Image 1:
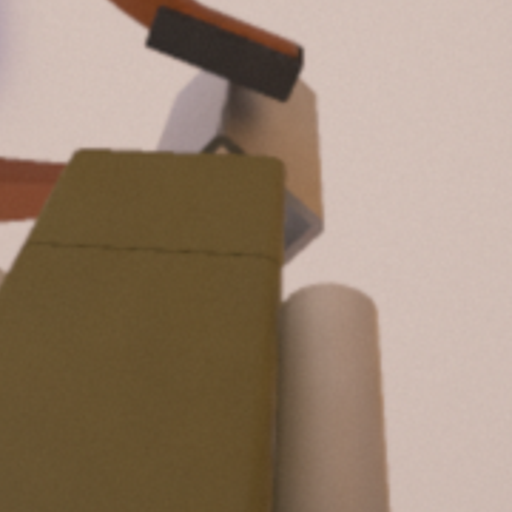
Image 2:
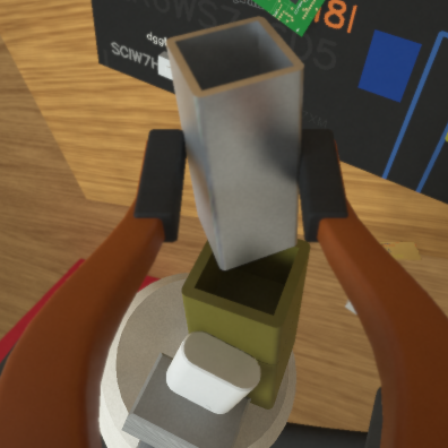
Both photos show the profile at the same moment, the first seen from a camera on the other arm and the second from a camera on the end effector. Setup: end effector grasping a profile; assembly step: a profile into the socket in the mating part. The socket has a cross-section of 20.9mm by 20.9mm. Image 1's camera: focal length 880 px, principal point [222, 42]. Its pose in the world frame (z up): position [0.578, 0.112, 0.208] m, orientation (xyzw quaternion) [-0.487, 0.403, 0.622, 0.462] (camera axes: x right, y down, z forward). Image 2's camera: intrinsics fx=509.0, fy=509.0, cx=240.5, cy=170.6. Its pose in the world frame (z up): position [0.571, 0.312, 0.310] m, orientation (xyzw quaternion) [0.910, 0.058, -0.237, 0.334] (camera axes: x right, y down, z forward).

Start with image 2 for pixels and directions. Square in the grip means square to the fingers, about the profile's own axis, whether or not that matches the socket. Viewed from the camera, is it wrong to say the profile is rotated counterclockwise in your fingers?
No

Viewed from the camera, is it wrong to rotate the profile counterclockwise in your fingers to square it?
Yes

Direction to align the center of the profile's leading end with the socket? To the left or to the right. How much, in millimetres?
0.7 mm right

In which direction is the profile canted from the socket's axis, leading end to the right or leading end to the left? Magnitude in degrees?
3° right

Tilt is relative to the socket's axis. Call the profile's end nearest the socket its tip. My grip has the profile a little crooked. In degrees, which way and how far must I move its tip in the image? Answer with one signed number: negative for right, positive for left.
3°

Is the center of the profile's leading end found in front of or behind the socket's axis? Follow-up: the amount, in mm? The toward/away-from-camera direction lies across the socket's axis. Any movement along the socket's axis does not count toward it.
5.6 mm behind

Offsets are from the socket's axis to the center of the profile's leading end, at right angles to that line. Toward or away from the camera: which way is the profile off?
Away from the camera

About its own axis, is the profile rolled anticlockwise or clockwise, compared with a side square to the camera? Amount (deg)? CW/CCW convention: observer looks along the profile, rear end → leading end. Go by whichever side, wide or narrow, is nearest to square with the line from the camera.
18° anticlockwise

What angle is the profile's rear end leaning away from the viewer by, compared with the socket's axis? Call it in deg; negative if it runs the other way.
1
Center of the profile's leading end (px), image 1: [225, 226]
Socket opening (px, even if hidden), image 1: [178, 246]
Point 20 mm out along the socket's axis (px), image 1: [197, 170]
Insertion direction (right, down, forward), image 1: [-0.09, 0.34, -0.94]
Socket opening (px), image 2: [248, 267]
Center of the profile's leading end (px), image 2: [245, 227]
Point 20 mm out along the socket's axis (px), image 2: [248, 218]
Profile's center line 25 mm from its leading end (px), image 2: [240, 155]
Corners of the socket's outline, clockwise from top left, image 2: [225, 225], [299, 247], [273, 315], [193, 287]
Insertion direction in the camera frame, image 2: [0.00, 0.69, 0.72]
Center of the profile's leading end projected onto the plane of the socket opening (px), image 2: [245, 248]
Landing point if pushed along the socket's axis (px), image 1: [218, 266]

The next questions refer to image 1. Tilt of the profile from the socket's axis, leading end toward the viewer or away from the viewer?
Toward

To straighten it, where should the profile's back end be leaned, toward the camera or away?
It should be leaned toward the camera.

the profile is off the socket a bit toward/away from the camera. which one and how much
away, 1.6 mm

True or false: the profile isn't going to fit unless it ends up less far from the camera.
True
